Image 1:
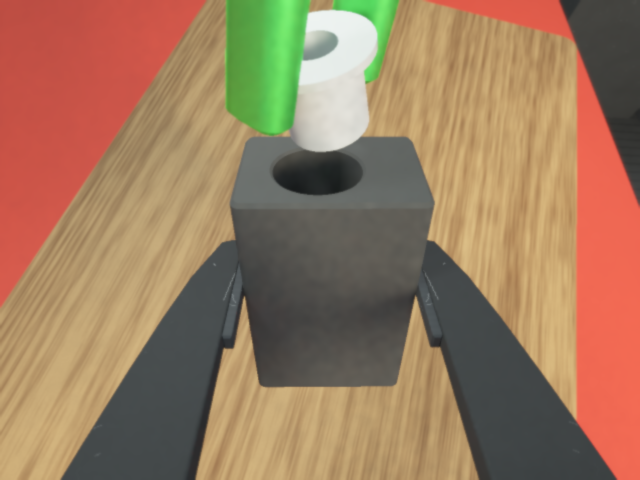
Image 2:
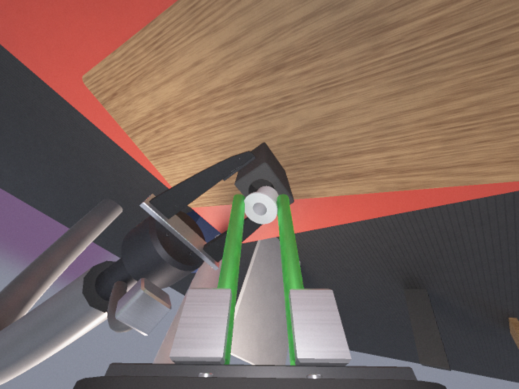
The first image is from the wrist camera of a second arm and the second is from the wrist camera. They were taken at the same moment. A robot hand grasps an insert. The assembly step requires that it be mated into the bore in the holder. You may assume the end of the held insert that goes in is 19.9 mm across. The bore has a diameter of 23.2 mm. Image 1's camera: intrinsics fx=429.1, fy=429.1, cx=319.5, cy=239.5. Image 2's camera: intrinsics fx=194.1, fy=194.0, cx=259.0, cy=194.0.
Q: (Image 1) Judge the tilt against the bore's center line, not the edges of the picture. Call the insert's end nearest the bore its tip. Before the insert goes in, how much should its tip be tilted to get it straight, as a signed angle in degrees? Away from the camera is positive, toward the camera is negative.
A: -14°
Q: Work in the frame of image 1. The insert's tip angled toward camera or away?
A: away
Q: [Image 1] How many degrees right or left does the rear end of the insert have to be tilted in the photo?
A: 10° right.
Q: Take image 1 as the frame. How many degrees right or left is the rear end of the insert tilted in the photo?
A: 10° left.
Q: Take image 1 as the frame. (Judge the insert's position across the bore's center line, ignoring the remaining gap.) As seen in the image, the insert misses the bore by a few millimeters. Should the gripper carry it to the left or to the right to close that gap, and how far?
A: To the left, 2.6 mm
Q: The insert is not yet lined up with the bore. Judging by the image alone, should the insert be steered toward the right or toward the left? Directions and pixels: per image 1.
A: Toward the left
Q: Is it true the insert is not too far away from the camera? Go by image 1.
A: No
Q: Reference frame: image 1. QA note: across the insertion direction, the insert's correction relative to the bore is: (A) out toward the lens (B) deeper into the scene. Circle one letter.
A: A
